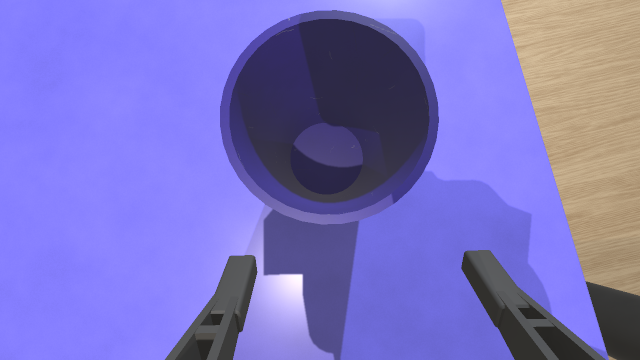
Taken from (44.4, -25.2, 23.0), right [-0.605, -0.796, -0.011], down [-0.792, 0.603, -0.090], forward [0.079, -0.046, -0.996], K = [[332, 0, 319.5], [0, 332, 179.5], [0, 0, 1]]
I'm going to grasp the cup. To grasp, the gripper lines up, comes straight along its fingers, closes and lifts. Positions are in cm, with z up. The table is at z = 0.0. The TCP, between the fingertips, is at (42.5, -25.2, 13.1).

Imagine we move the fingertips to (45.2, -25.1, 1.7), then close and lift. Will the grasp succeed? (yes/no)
no

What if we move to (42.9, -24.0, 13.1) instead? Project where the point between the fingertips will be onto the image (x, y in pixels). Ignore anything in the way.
(319, 277)
